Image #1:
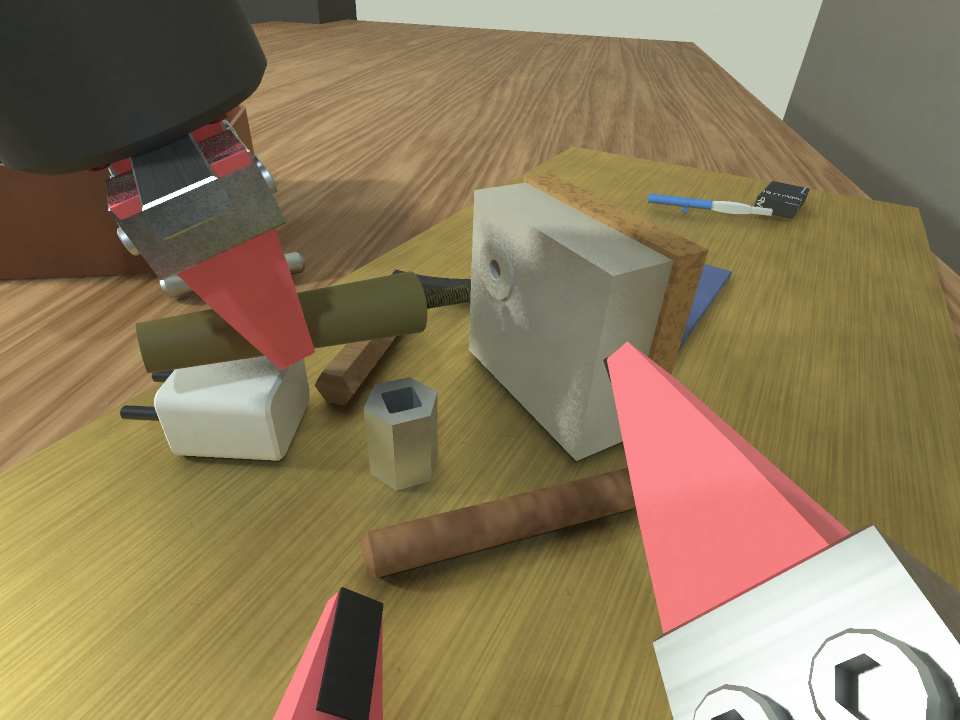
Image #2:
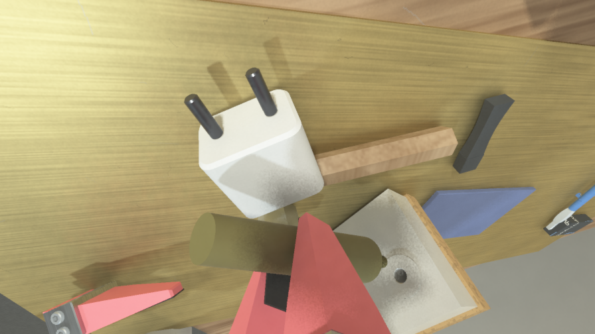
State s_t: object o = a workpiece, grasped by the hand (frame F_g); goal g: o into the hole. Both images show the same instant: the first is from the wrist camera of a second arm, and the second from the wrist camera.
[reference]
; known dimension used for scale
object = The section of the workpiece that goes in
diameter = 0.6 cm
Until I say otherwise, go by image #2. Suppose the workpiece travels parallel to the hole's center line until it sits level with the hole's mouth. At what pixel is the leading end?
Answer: [393, 263]

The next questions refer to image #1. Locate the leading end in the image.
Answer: [466, 293]

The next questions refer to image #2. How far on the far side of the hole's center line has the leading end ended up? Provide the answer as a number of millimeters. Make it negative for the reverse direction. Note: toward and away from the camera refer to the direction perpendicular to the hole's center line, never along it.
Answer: 4

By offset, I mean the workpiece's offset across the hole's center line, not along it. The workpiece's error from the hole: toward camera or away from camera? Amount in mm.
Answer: Away from camera, 4 mm.

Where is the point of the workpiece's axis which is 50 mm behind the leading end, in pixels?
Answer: [316, 253]

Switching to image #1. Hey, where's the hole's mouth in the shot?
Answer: [494, 270]

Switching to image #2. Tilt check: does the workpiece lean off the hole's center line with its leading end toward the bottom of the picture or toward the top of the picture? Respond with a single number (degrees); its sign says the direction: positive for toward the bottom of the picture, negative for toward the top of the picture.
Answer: -1

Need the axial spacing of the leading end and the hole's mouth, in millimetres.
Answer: 11 mm

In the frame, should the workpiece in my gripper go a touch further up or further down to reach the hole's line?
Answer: down

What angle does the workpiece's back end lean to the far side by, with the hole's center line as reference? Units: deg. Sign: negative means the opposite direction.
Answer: -3

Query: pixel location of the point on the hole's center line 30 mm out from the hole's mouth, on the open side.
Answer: [365, 271]

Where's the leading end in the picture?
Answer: [382, 261]

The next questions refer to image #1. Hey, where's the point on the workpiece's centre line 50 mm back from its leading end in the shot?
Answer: [318, 318]

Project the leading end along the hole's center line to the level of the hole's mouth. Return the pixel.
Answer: [493, 286]

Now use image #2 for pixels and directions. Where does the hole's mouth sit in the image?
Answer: [400, 275]

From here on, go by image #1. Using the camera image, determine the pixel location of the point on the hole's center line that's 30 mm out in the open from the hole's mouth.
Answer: [414, 288]
